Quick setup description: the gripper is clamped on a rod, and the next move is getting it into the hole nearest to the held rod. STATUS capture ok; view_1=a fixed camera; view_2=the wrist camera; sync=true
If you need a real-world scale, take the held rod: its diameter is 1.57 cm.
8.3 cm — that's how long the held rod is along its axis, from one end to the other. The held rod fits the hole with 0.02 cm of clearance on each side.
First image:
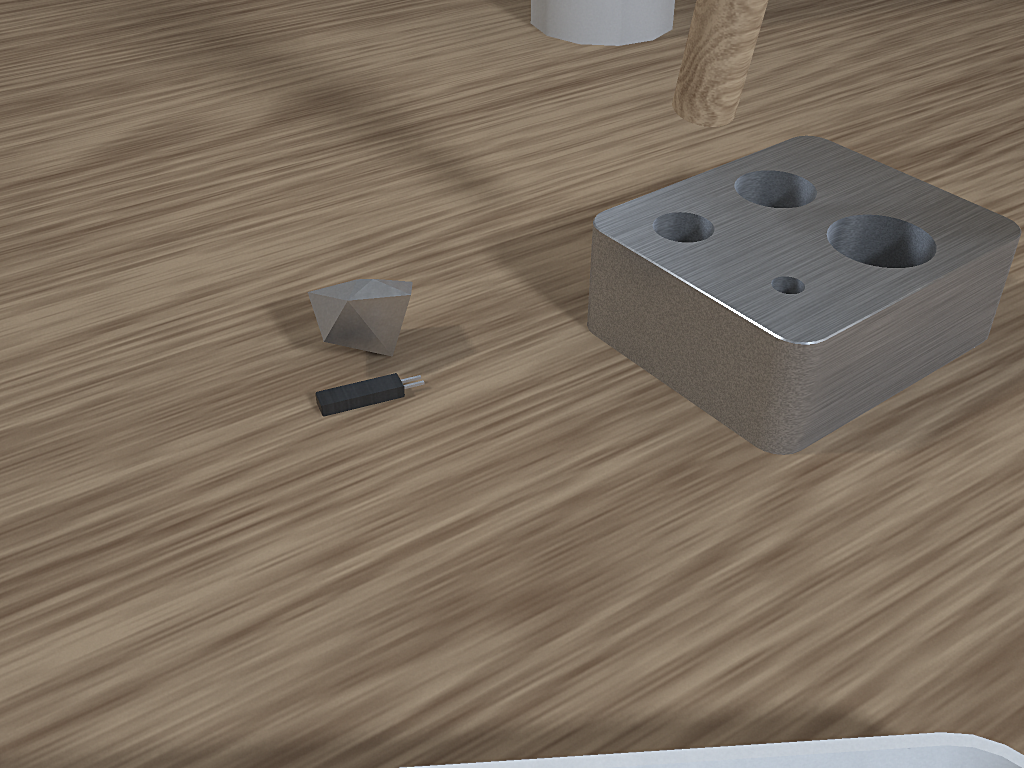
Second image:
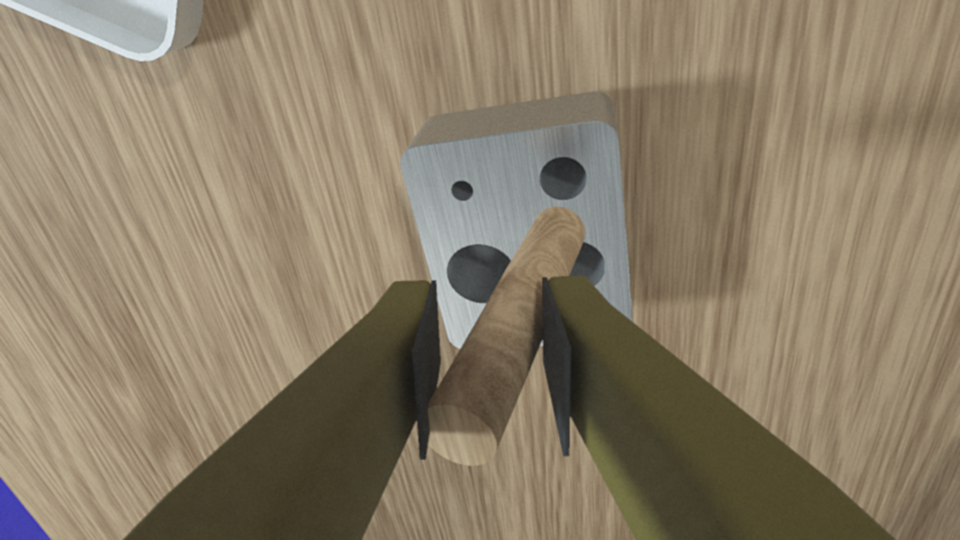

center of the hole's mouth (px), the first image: (683, 227)
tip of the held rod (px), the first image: (703, 108)
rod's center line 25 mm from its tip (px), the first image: (728, 14)
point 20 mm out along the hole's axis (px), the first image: (691, 156)
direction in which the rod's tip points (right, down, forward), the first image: [-0.09, 0.68, 0.73]
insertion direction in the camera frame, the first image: [0.00, 0.80, 0.60]
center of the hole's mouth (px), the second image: (562, 178)
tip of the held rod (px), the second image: (559, 230)
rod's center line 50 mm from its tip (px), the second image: (509, 330)
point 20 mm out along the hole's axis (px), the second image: (560, 205)
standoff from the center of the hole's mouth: 32 mm
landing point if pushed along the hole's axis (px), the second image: (562, 184)
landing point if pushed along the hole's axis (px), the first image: (690, 225)
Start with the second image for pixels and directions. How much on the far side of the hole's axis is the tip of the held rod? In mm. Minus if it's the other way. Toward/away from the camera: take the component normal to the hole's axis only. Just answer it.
+2
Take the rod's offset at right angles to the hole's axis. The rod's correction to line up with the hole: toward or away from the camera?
Toward
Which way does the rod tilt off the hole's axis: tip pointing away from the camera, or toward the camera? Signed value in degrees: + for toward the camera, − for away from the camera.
+0.4
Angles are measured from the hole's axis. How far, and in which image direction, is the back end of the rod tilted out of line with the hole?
11.1° to the left
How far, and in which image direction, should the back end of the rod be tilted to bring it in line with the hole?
11.1° to the right
